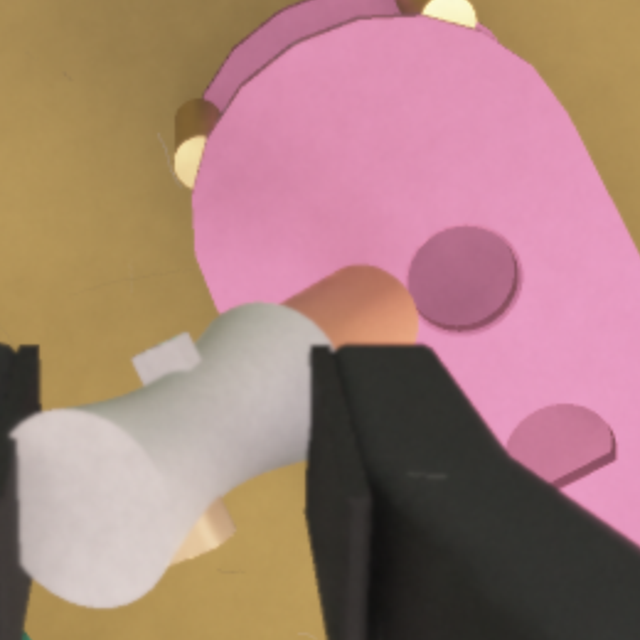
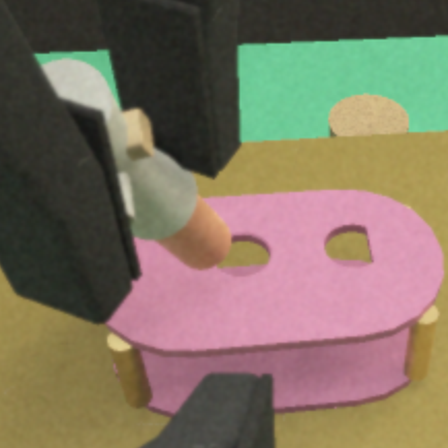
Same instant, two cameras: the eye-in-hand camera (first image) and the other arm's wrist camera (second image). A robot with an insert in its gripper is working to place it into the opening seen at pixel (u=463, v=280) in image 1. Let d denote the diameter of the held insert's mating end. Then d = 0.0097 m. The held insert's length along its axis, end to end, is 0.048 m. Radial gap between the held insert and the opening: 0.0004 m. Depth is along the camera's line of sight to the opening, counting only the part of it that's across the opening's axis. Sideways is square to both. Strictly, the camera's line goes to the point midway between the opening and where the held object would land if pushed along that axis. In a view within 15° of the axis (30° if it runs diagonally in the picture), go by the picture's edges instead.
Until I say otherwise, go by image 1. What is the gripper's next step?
Tilt the insert's tail end 24° to the right and 15° further from the camera, pivoting on its tip. Move the insert 9 mm to the right and 5 mm further from the camera. Then guide it straight in.

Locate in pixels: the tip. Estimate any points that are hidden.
(366, 318)

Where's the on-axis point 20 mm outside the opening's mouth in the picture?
(504, 353)

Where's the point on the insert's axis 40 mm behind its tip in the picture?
(141, 469)

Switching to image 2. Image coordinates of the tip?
(204, 242)

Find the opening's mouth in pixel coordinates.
(241, 253)

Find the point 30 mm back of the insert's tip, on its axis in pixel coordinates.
(125, 171)

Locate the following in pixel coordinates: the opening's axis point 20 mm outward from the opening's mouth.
(233, 171)

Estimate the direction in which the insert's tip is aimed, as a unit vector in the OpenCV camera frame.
[0.16, 0.18, 0.97]

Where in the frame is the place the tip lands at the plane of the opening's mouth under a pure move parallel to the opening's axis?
(211, 292)

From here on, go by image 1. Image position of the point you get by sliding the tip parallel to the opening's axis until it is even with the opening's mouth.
(351, 274)
